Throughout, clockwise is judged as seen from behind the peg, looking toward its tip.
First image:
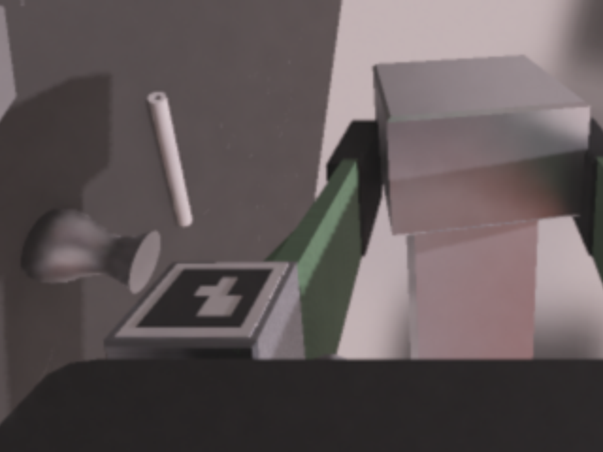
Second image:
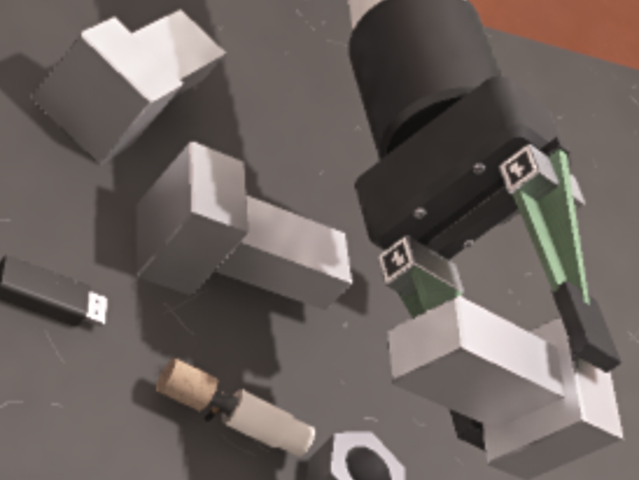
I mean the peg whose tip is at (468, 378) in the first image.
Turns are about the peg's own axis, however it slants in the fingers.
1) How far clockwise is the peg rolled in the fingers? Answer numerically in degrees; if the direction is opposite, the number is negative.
-11.6
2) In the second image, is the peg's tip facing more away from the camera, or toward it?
Toward
